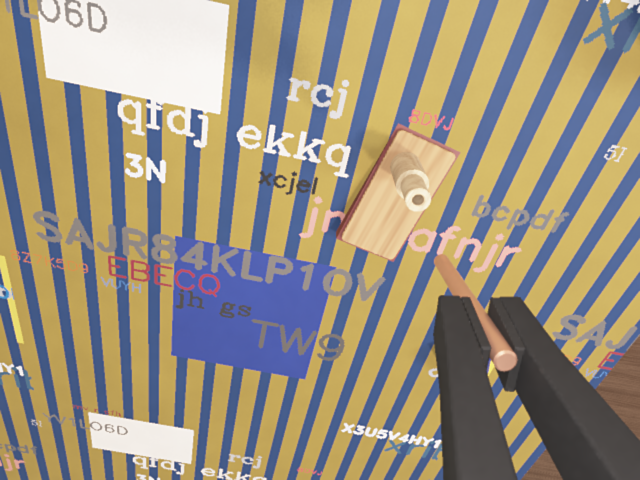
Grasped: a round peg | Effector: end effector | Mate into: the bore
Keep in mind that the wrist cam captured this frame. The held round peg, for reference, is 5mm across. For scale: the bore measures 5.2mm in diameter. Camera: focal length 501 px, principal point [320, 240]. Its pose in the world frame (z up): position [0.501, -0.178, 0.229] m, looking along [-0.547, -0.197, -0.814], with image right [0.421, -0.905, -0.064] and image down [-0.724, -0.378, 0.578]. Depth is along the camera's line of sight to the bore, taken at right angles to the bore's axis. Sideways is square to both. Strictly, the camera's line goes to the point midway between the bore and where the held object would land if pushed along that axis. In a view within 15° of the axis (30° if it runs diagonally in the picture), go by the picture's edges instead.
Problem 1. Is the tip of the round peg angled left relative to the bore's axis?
yes
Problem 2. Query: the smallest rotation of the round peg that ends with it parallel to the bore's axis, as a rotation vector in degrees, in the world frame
[6, -11, -1]
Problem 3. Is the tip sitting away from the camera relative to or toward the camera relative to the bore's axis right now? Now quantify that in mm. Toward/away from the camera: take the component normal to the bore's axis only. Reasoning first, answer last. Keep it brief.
Tip at [441, 260], bore at [418, 200]
Gap along the axis ≈ 49.0 mm
Pushed straight in, it lands at [418, 200]
Its miss has a component of 0.2 px toward the camera
Scale that way ≈ 2.12 px/mm
Offset = 0.2 / 2.12 = 0.1 mm
Answer: toward, 0.1 mm
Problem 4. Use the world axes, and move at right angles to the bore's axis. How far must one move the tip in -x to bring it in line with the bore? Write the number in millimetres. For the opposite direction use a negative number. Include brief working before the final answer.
Move right ≈ -0.1 mm, along [0.75, -0.66, -0.09]
Move away from the camera ≈ 0.1 mm, along [-0.65, -0.75, 0.08]
x: -0.1 × 0.75 + 0.1 × -0.65 = -0.1 mm
Answer: 0.1
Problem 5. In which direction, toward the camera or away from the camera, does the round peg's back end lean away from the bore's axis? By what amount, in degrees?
toward, 12°
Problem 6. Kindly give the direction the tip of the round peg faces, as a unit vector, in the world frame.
[-0.31, -0.10, -0.95]
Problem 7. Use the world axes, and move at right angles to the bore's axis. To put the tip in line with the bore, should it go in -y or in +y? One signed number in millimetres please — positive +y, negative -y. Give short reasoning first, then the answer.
Move right ≈ -0.1 mm, along [0.75, -0.66, -0.09]
Move away from the camera ≈ 0.1 mm, along [-0.65, -0.75, 0.08]
y: -0.1 × -0.66 + 0.1 × -0.75 = 0.0 mm
Answer: 0.0
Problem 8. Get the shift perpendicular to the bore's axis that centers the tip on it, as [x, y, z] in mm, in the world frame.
[-0.1, 0.0, 0.0]
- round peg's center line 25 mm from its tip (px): [459, 288]
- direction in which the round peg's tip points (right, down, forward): [0.02, -0.28, 0.96]
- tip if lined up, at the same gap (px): [441, 260]
